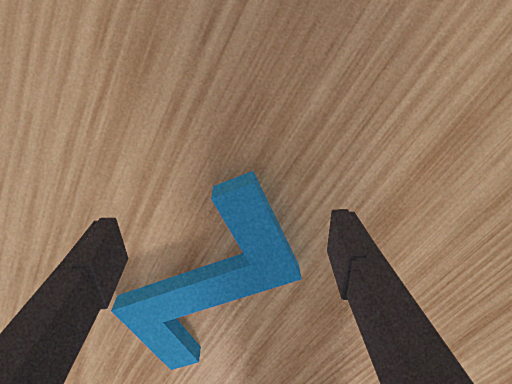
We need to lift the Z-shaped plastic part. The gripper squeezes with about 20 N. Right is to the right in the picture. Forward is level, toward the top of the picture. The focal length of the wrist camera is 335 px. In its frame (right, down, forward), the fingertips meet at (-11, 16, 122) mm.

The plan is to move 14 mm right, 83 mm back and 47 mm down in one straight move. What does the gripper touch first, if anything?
The Z-shaped plastic part

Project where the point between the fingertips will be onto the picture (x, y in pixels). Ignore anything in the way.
(259, 290)

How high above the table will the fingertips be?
-2 mm

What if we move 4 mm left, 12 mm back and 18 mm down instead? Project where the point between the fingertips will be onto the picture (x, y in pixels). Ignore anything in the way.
(221, 229)

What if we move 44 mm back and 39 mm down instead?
(233, 251)
